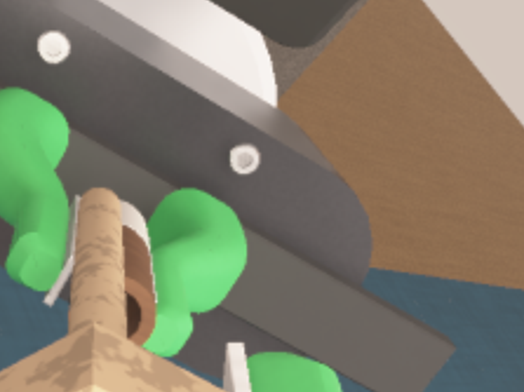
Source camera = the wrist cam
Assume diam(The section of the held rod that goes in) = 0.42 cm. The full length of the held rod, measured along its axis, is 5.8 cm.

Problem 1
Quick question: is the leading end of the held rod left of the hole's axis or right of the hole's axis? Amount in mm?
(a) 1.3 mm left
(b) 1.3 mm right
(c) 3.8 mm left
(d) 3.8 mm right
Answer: a

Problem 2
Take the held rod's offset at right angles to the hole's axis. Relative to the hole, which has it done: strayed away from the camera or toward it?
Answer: toward

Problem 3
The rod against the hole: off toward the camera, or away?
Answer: toward the camera

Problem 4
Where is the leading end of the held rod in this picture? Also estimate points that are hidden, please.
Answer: (99, 208)

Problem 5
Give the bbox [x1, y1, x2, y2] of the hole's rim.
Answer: [84, 289, 141, 342]

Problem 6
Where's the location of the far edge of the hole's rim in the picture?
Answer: (112, 342)

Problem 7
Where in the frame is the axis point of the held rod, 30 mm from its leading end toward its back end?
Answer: (97, 327)

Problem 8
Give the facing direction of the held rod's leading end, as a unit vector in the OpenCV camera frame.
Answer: [0.00, -0.40, 0.92]

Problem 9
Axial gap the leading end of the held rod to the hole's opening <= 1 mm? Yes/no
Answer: yes

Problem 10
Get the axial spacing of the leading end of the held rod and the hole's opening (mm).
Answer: 0.1 mm

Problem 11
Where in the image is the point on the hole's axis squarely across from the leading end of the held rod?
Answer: (112, 317)

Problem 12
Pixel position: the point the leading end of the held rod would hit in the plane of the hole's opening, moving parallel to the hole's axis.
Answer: (99, 207)

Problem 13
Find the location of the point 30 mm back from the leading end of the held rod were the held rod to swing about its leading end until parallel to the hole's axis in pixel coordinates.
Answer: (97, 327)
